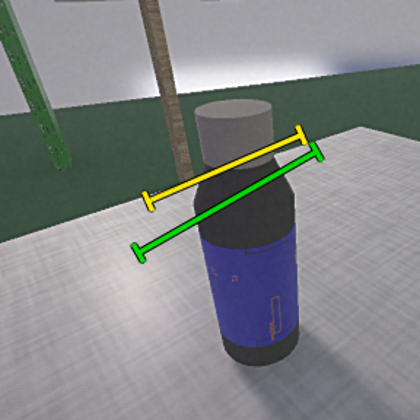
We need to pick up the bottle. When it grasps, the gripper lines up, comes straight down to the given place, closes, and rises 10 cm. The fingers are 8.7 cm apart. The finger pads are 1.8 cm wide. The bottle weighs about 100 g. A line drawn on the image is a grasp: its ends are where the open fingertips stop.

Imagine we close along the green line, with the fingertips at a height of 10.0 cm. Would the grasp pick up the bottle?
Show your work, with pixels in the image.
Open fingertips: (138, 253) and (316, 151)
Way in: clear.
The fingers overlap it by 2.1 cm from their tips.
They only catch its edge, so the first finger pushes it aside.
Answer: No.
